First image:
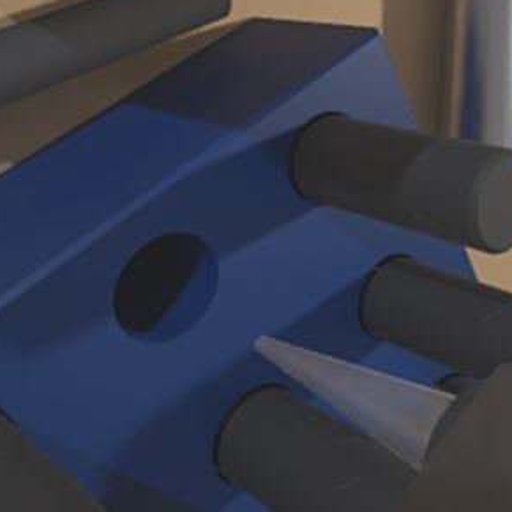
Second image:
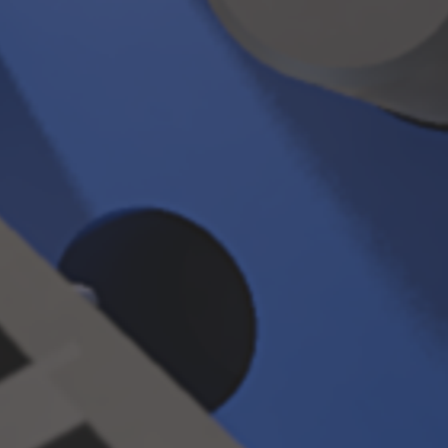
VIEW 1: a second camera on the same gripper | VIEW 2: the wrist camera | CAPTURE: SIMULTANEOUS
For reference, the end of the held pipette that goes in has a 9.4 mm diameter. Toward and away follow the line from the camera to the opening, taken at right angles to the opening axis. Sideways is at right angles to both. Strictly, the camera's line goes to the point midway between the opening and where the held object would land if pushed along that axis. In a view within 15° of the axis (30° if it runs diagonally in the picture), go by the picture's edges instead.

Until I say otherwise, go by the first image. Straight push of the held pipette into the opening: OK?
Yes. It's lined up and straight, so guide it straight in.

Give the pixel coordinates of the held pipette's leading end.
[260, 343]

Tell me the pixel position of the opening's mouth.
[168, 287]

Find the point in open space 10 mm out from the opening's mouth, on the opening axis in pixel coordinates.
[202, 304]

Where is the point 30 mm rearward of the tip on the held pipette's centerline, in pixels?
[407, 417]

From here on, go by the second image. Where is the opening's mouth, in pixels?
[150, 313]

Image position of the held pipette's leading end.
[84, 301]

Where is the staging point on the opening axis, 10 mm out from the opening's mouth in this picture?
[112, 319]

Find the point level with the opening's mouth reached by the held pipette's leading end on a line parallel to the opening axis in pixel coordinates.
[174, 290]

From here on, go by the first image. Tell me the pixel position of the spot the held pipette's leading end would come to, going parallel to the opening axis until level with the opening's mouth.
[176, 301]

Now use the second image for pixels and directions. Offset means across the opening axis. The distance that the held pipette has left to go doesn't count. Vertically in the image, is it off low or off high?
High

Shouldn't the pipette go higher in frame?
No
